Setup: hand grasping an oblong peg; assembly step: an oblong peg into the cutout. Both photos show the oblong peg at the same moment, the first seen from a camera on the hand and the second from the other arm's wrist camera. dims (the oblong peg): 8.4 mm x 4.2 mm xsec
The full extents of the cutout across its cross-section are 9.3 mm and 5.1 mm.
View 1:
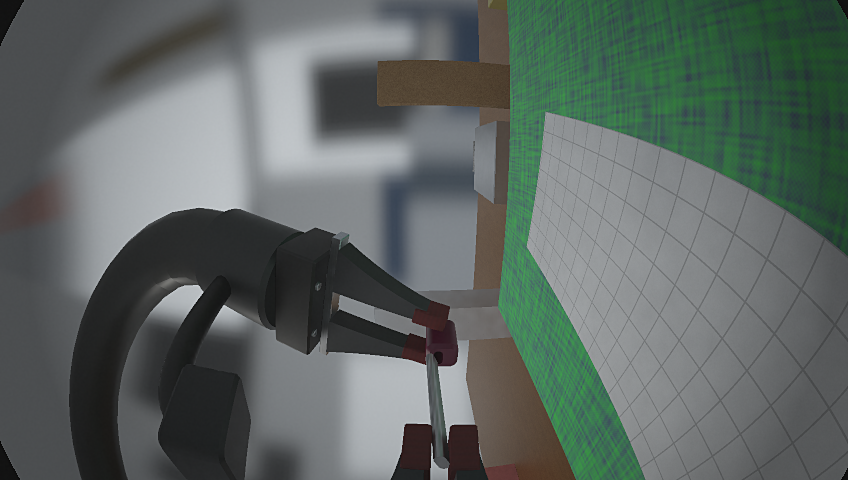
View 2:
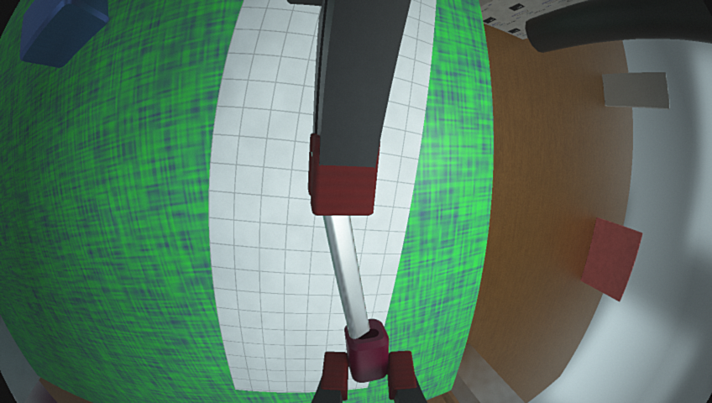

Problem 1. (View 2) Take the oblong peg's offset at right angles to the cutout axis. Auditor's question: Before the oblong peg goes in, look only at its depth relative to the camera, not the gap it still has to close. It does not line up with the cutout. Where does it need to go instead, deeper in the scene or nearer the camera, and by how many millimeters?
Deeper in the scene, 4 mm
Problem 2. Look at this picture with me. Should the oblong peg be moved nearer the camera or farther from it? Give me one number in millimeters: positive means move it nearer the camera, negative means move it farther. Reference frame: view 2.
-4 mm
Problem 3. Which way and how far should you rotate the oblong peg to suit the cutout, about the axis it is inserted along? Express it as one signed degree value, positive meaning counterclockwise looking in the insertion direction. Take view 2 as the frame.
-26°
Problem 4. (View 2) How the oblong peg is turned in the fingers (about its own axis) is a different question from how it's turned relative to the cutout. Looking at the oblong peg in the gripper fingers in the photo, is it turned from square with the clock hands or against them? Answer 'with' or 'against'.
against
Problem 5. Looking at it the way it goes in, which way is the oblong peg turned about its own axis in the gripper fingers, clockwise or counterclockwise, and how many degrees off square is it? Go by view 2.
25° counterclockwise
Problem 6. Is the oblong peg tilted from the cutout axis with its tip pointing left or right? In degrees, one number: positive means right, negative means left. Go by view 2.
6
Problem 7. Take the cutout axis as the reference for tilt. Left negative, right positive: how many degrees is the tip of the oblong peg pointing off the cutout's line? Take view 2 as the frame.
6°
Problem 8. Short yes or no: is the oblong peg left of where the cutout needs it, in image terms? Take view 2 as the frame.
Yes
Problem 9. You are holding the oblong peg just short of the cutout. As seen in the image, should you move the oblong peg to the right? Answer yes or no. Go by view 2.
Yes
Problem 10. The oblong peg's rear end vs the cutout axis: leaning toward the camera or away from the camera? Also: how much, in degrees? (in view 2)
1 degree away
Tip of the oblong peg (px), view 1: (431, 359)
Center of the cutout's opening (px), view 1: (438, 357)
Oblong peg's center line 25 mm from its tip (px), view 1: (434, 391)
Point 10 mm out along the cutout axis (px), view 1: (438, 370)
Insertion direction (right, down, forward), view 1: [-0.01, -0.31, 0.95]
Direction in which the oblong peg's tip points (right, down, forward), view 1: [-0.05, -0.22, 0.97]
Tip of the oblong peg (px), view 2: (359, 331)
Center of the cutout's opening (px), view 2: (367, 333)
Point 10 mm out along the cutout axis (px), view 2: (366, 315)
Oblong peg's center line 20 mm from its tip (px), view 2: (350, 289)
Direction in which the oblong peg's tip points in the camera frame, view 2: [0.14, 0.96, 0.26]
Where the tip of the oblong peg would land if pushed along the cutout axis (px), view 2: (360, 342)
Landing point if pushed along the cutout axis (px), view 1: (431, 352)
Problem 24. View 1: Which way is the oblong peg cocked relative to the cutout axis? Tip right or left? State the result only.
Left
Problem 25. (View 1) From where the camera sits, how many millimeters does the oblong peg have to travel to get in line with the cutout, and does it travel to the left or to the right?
4 mm, to the right
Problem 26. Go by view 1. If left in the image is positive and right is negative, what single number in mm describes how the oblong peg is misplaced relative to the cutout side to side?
+4 mm
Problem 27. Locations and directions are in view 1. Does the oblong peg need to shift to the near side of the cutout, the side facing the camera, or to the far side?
far
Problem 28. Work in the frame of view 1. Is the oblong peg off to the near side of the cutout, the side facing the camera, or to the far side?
near
